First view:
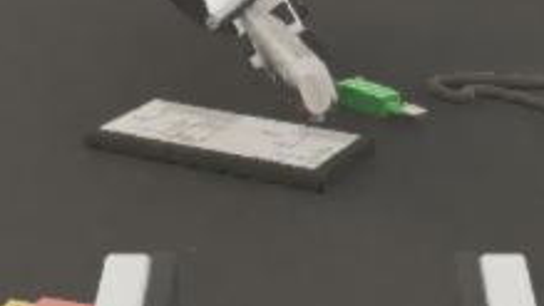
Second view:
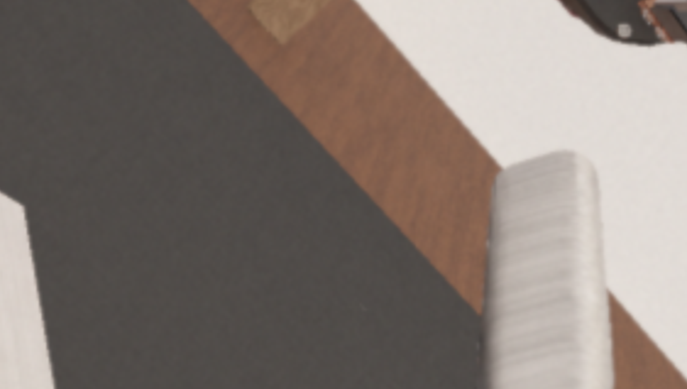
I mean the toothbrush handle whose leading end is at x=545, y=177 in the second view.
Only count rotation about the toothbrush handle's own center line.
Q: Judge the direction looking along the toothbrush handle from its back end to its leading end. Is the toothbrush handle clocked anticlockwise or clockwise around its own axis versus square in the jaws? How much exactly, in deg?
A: anticlockwise, 18°
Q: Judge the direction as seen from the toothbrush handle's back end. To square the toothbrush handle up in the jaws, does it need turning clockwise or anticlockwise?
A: clockwise
